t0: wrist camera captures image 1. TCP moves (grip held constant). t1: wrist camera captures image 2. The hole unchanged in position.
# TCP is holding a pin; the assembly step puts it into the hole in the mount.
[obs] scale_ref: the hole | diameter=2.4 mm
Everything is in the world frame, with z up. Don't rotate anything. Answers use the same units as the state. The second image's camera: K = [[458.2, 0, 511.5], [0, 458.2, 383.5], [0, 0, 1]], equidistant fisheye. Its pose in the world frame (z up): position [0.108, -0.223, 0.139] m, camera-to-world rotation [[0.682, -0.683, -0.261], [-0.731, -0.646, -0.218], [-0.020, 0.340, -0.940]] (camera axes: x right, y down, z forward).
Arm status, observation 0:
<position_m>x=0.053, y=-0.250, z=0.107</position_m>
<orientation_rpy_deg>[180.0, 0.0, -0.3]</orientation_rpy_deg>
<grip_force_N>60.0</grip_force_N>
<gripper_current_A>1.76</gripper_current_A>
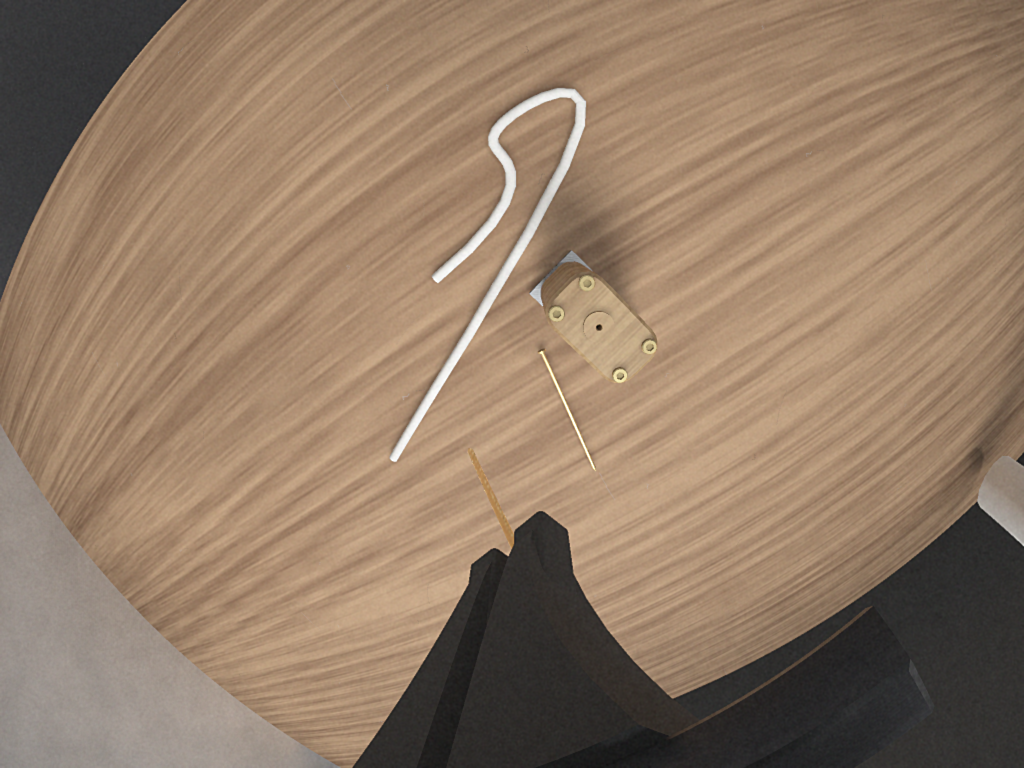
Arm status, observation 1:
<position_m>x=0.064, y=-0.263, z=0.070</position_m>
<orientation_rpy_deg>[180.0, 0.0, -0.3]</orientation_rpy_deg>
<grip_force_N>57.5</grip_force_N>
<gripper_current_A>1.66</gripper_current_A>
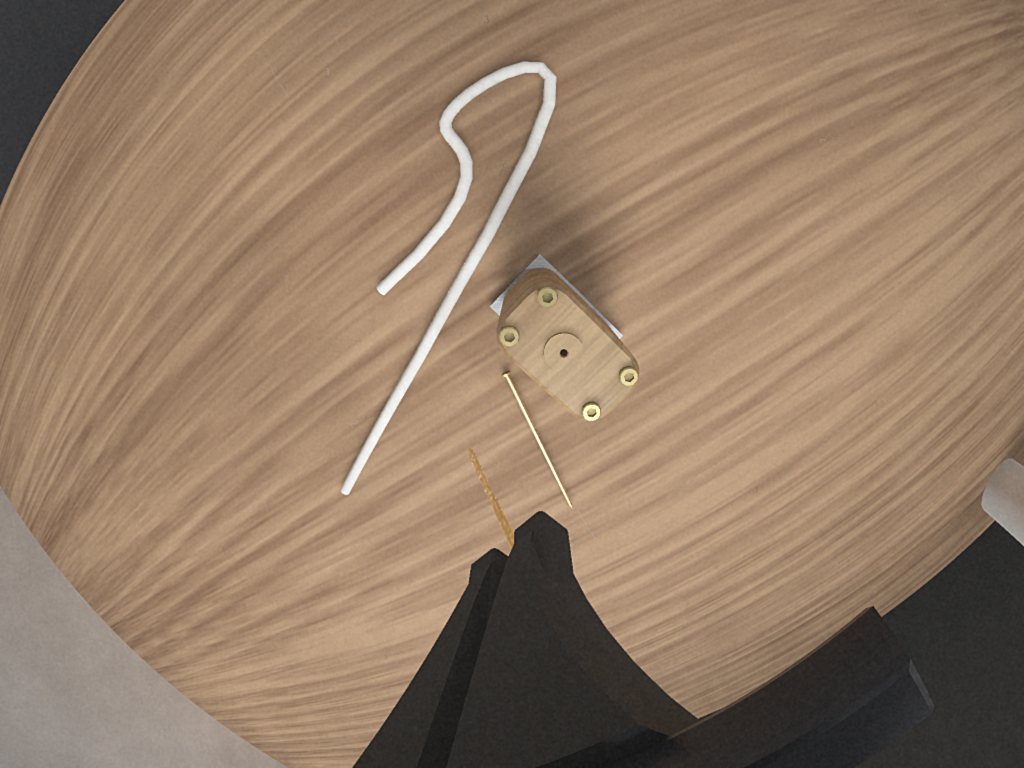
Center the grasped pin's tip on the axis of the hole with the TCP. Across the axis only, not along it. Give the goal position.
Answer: x=0.107, y=-0.263, z=0.070
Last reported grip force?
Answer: 57.5 N
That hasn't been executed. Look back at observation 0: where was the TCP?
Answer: x=0.053, y=-0.250, z=0.107
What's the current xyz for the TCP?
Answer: x=0.064, y=-0.263, z=0.070
